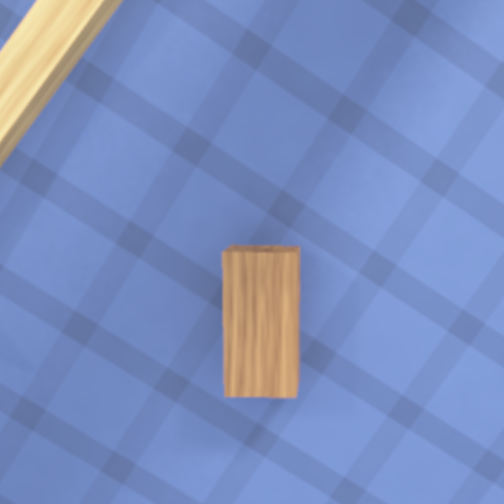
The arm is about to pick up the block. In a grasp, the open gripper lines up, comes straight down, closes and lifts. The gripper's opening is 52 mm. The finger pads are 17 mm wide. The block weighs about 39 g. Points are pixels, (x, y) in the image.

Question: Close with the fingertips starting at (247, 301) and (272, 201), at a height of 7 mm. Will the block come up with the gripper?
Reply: No.
